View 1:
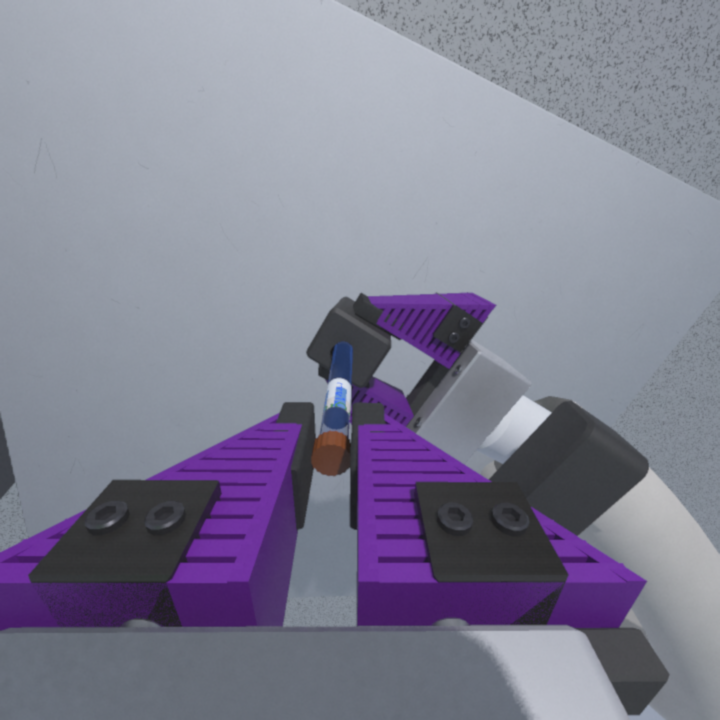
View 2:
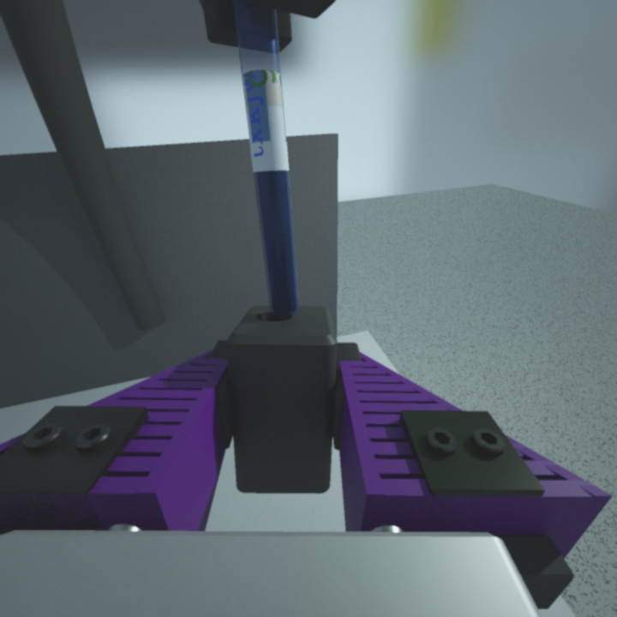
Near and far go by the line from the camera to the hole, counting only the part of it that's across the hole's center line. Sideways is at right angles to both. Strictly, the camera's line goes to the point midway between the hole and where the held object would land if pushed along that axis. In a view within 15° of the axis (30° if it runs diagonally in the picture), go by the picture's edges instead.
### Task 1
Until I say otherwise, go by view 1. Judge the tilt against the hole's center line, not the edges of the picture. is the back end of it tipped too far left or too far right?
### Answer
right
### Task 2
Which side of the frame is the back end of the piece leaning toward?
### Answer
Right
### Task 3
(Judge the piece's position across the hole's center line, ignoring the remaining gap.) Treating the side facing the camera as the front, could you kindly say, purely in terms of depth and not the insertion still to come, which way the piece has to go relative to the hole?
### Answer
Toward the back
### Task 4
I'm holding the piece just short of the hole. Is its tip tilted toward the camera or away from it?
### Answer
Toward the camera.
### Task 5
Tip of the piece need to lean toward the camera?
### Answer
No
